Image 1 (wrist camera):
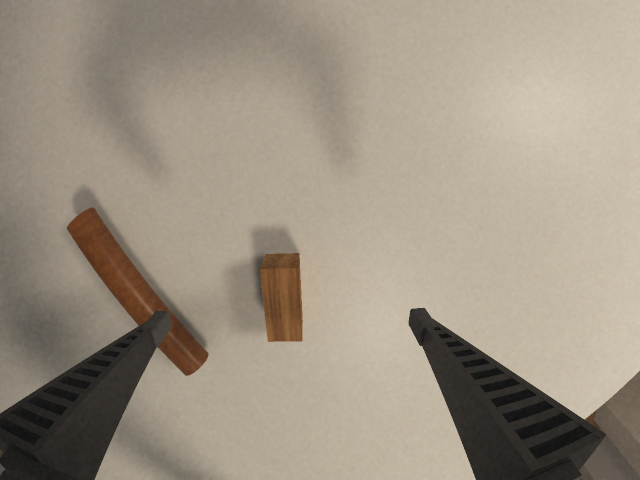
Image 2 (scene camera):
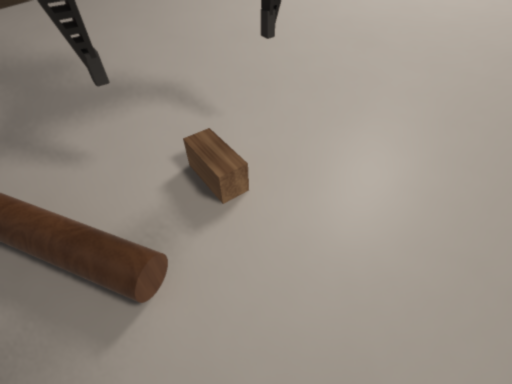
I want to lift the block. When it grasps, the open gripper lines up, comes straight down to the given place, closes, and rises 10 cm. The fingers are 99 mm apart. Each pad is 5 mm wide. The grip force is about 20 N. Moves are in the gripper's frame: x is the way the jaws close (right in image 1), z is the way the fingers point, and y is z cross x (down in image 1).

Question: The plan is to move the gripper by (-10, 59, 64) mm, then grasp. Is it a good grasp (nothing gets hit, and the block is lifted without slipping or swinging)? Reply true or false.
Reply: false

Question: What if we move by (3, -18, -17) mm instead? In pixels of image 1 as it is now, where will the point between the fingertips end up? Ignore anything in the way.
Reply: (290, 302)

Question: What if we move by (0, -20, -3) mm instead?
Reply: (283, 277)

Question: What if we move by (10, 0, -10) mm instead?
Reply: (313, 335)

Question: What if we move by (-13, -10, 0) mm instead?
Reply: (252, 300)
